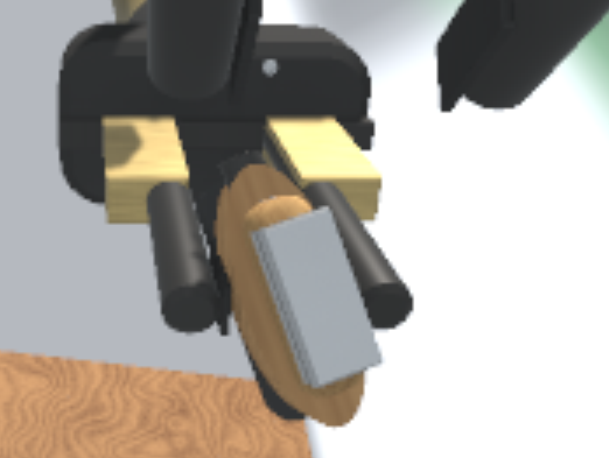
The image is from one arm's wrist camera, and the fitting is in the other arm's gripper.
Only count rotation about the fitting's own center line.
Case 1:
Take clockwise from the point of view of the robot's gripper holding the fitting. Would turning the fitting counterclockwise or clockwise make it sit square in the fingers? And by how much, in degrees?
counterclockwise, 19°
